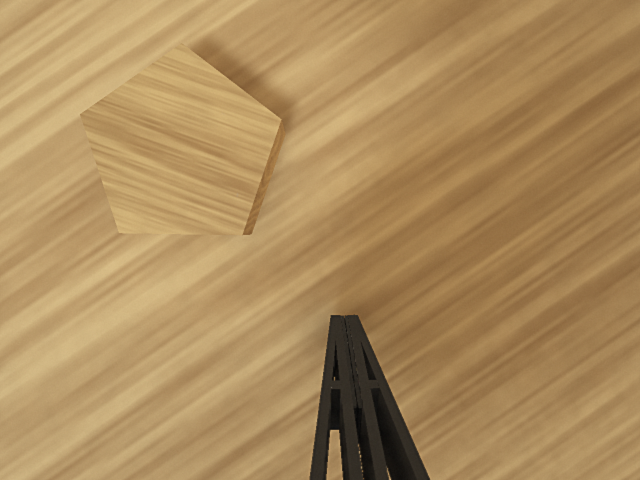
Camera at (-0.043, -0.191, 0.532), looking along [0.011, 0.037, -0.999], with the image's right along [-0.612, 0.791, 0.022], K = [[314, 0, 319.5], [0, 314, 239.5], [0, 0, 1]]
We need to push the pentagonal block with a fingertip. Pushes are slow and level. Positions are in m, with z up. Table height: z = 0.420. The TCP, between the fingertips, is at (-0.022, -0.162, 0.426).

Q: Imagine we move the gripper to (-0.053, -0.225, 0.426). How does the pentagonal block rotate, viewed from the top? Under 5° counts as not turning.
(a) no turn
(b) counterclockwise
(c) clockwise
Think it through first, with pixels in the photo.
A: The push goes from (343, 331) to (251, 144).
In the photo, it goes mostly up.
The center of mass is at (190, 155).
The push's line passes right of the center of mass.
Pushing up, right of the center of mass, turns it counterclockwise.
Answer: b

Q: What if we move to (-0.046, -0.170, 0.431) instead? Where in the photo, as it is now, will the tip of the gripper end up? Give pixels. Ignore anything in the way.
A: (368, 263)

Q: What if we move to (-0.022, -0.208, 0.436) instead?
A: (226, 251)
